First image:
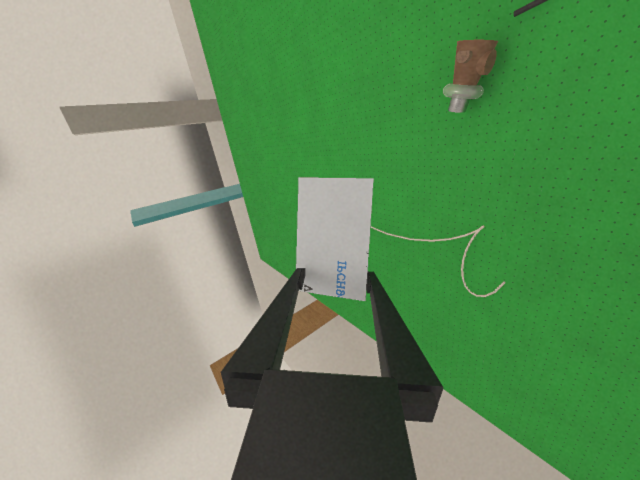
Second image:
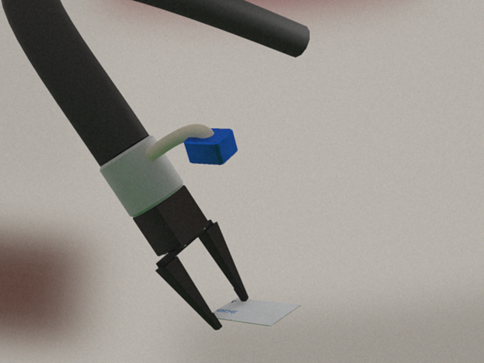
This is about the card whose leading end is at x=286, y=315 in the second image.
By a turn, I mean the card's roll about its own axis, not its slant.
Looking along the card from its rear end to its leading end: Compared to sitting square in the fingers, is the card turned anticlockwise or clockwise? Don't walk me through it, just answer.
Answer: Anticlockwise

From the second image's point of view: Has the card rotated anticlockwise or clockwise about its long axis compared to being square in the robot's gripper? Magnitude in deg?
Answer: Clockwise, 14°

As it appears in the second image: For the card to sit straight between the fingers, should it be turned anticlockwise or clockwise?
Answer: Anticlockwise

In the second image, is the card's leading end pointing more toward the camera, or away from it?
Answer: Toward

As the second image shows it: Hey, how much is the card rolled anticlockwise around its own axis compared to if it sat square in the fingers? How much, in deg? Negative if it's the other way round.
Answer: -14
